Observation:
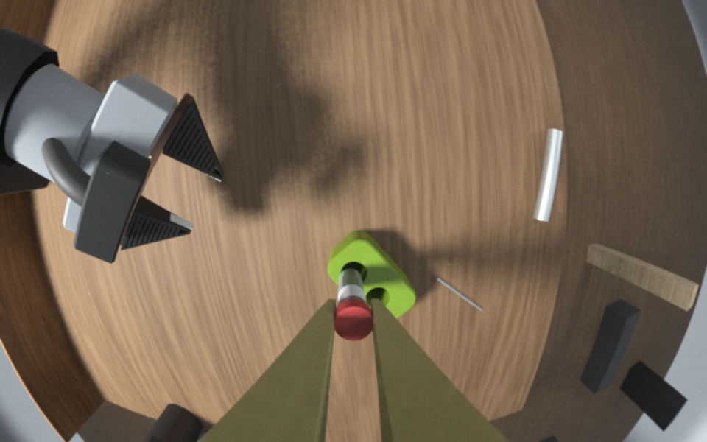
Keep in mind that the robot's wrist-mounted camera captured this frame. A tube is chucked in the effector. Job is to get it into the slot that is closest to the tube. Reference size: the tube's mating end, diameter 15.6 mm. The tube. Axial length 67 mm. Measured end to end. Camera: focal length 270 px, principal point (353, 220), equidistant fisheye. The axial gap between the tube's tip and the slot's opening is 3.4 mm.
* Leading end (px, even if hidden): (350, 278)
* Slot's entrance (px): (353, 273)
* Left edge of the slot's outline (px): (341, 273)
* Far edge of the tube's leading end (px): (350, 287)
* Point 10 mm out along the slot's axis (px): (354, 279)
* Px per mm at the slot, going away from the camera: 1.3
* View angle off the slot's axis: 22°
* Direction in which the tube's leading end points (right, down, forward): [-0.04, -0.12, 0.99]
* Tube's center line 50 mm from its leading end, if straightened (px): (350, 314)
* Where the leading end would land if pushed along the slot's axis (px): (350, 276)
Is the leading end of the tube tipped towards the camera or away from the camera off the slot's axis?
Away
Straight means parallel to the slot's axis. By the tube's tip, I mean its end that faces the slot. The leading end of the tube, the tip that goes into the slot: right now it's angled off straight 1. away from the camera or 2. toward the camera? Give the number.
1
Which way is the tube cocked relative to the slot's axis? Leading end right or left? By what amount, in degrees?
Left, 1°
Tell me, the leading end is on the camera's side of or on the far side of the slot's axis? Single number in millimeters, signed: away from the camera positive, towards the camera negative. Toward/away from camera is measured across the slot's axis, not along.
+2
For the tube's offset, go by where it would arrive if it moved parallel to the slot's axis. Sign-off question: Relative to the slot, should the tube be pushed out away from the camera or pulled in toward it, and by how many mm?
In toward the camera, 2 mm
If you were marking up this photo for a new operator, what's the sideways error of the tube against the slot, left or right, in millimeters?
Left, 3 mm
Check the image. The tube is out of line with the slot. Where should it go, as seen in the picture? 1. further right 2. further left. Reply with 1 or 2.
1
